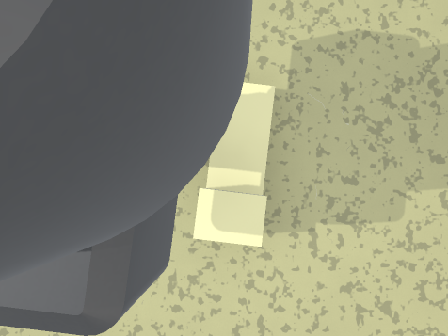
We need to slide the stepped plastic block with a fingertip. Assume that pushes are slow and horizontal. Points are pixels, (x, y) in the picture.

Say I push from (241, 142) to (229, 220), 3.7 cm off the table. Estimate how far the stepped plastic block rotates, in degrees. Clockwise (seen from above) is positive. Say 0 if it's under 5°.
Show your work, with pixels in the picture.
In the picture, it goes mostly down.
The center of mass is at (236, 177).
The push's line passes through the center of mass.
Pushing down, through the center of mass, slides it with almost no turn.
Answer: 0
